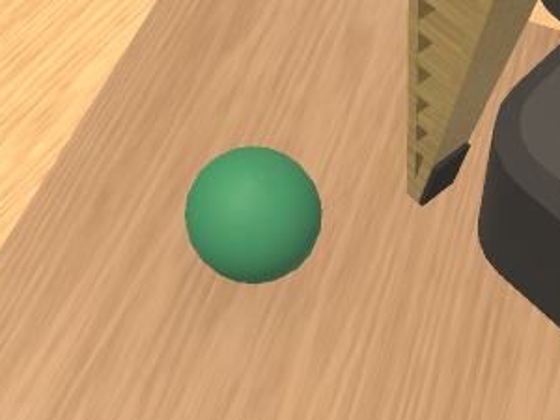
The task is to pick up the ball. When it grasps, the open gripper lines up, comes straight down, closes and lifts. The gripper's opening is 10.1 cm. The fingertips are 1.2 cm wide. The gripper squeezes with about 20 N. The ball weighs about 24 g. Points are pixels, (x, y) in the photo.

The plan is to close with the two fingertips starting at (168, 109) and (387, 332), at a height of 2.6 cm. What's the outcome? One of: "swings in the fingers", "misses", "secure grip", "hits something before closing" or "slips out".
secure grip
